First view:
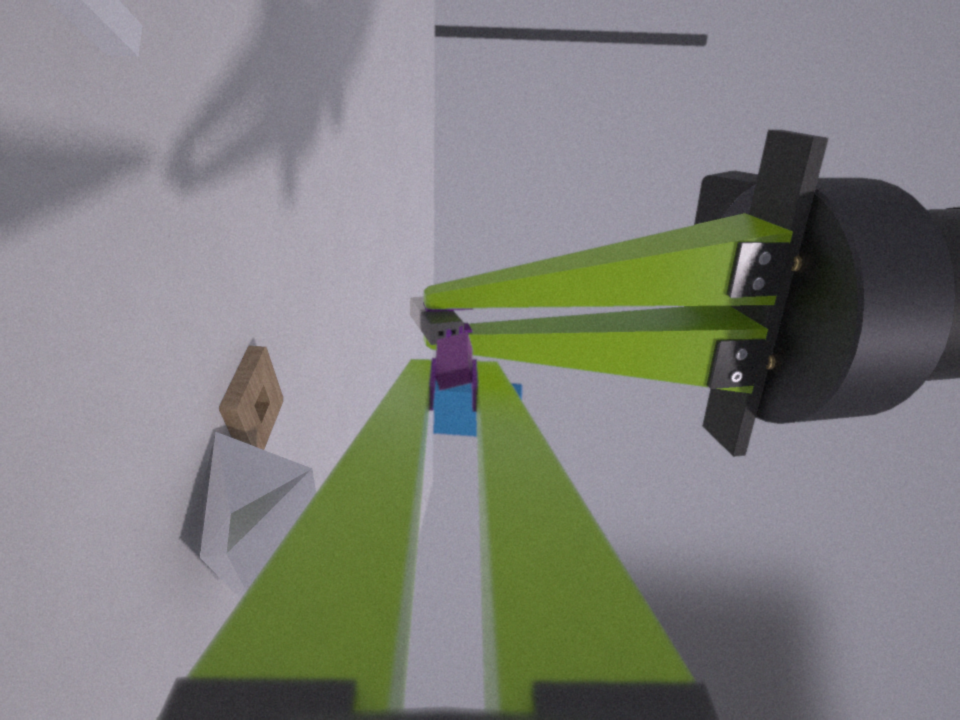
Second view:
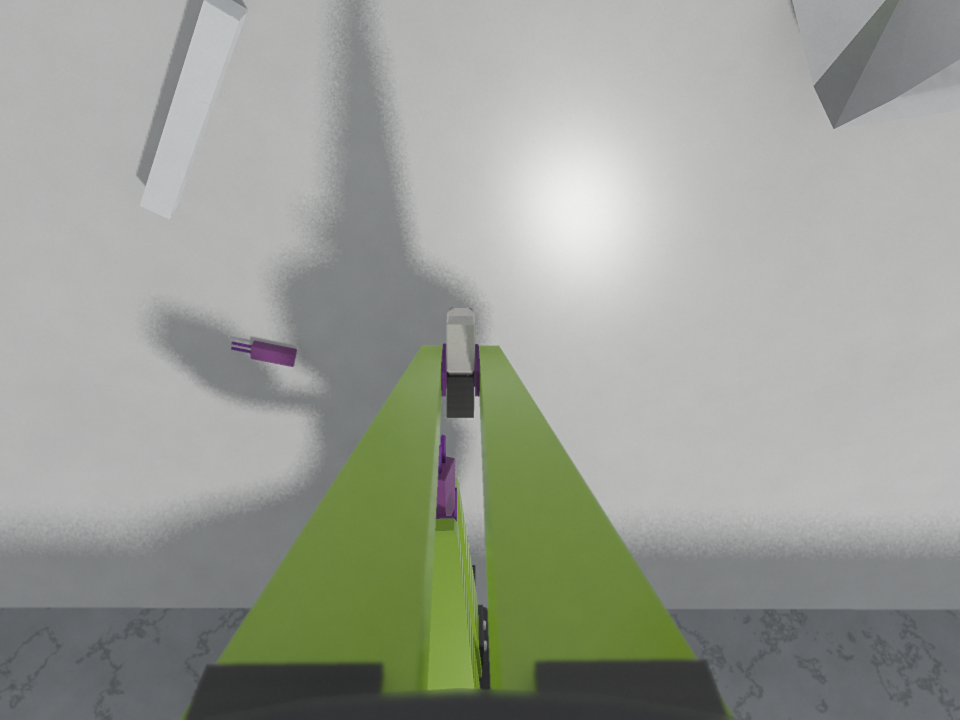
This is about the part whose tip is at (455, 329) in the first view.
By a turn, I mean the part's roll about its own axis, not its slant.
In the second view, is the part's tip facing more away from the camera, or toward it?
Toward
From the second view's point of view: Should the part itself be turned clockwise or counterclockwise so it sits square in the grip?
Counterclockwise
